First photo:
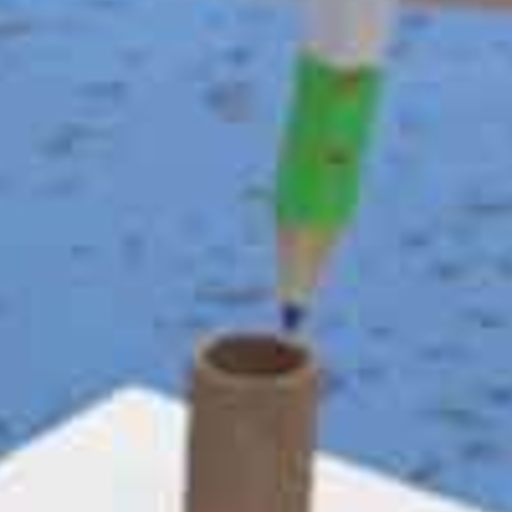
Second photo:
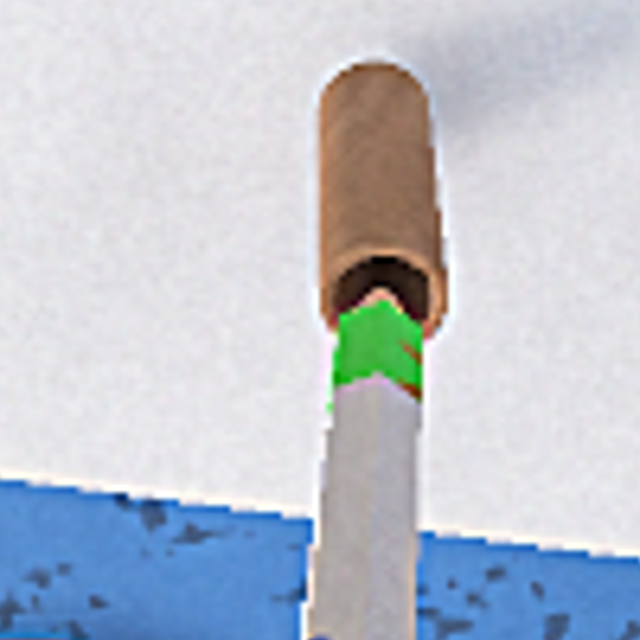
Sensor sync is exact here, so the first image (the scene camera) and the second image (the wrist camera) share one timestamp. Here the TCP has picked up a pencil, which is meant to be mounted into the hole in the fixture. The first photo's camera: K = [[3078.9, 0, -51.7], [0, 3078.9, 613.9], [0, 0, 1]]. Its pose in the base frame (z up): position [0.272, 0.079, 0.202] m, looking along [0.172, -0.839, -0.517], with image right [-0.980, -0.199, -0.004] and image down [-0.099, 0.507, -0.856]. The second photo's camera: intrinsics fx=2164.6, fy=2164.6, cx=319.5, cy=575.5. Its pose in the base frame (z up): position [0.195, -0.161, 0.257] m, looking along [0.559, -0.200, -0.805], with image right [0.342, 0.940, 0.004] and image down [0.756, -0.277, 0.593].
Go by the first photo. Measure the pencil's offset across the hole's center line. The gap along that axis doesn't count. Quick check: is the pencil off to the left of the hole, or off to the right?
It's off to the right.
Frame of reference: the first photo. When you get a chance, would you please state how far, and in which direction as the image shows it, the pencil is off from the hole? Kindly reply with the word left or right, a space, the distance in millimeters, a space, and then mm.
right 3.1 mm
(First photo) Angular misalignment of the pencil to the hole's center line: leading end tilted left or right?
left
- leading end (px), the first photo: (288, 331)
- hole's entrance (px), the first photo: (255, 356)
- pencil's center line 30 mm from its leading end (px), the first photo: (345, 37)
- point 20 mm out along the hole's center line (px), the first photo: (265, 164)
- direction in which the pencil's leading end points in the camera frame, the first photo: [-0.12, 0.85, 0.52]
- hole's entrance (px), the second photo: (384, 301)
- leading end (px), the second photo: (381, 289)
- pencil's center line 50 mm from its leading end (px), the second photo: (364, 541)
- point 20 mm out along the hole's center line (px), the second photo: (390, 408)
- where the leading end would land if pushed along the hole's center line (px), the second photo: (380, 272)
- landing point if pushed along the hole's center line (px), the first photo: (287, 362)
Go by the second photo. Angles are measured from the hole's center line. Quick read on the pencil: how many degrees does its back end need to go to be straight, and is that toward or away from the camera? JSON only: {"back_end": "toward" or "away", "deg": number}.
{"back_end": "away", "deg": 6.3}
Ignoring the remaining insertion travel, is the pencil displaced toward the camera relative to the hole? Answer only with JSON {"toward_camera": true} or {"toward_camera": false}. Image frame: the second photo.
{"toward_camera": true}
